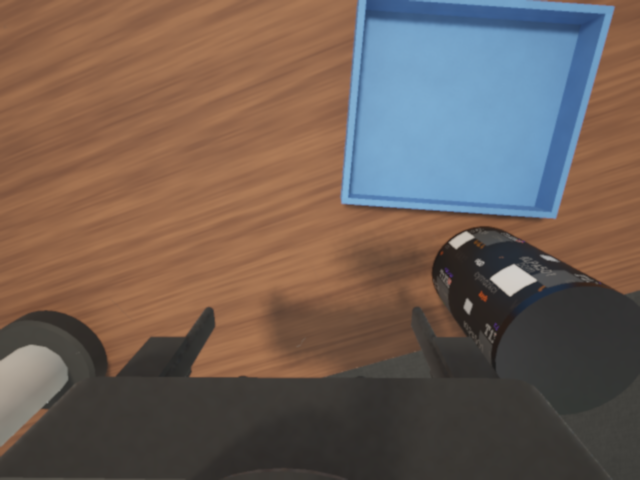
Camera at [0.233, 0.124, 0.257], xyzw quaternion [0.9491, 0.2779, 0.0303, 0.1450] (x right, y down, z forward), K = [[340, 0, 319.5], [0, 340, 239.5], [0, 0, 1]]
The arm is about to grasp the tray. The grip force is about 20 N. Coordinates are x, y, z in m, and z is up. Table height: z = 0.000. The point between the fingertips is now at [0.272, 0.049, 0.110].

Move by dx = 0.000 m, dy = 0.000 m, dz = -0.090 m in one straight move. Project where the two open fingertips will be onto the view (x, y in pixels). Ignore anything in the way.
[253, 255] and [382, 254]

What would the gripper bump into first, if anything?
Nothing
